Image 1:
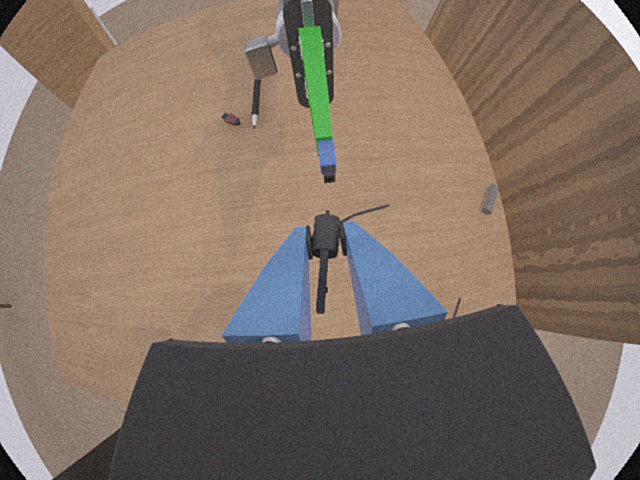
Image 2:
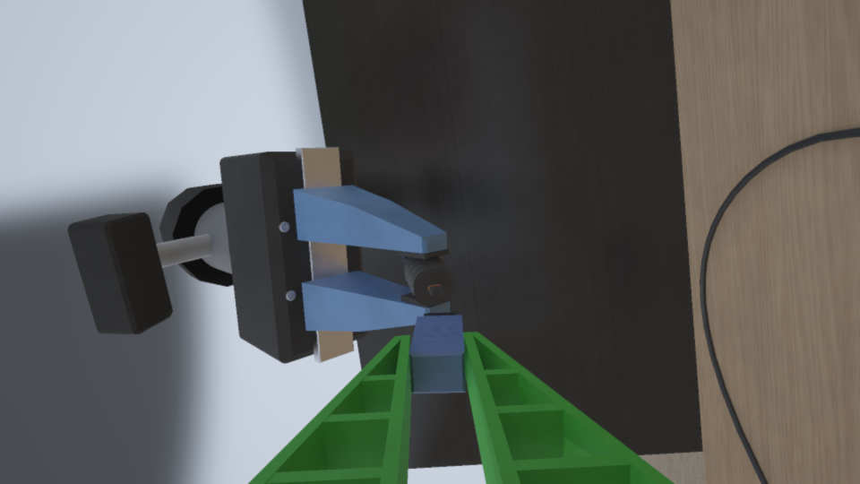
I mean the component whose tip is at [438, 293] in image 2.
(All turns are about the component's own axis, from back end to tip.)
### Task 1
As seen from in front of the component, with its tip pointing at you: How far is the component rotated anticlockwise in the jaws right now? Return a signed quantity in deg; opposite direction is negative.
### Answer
2
